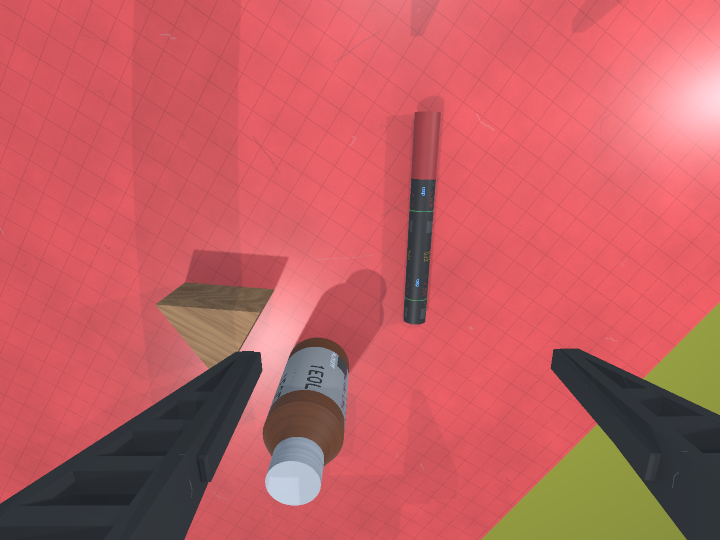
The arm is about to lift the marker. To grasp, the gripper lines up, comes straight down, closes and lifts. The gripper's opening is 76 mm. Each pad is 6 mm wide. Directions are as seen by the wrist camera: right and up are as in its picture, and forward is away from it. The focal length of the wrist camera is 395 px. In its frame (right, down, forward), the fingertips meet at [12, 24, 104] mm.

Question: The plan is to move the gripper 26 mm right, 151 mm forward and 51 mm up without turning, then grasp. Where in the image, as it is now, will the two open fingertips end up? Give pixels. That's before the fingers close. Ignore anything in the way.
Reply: [359, 227] and [478, 225]

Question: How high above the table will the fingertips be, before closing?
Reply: 20 mm

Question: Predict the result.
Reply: The fingers miss it, and close on air.
